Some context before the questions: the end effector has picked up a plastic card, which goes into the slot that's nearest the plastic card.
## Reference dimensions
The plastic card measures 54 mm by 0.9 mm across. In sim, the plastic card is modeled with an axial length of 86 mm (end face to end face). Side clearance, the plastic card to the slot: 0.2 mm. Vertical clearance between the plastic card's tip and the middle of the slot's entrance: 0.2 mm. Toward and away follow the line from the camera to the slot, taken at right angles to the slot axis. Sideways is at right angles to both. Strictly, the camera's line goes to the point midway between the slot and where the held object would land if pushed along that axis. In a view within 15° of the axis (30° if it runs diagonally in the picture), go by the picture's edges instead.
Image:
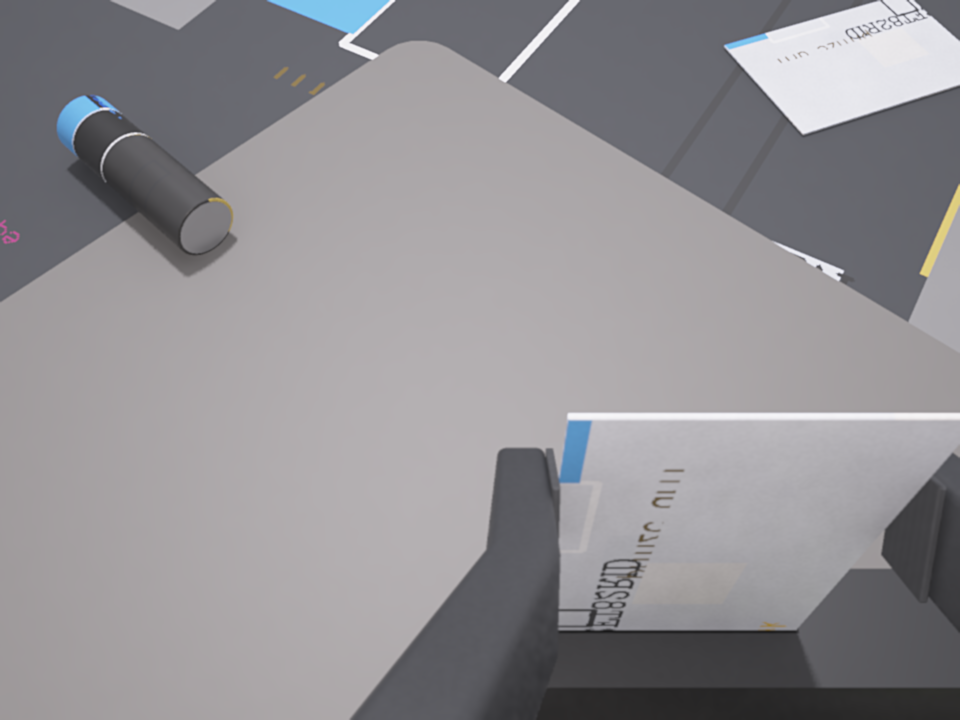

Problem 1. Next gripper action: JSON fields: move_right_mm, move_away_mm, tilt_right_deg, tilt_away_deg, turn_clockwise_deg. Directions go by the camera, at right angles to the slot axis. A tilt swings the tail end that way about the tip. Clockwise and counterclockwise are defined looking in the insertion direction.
{"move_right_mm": 0.1, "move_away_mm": 0.0, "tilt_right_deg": 0, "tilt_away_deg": 0, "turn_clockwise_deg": 0}

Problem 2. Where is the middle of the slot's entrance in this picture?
x=665, y=628

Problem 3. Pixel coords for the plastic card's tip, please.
x=665, y=628

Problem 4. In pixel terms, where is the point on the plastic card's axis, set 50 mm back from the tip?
x=716, y=528

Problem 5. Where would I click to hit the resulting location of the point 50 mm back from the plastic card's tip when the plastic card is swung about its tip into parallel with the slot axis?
x=716, y=528

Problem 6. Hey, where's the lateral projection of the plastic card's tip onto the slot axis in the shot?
x=665, y=628

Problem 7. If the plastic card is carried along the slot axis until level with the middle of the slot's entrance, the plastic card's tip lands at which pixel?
x=665, y=628
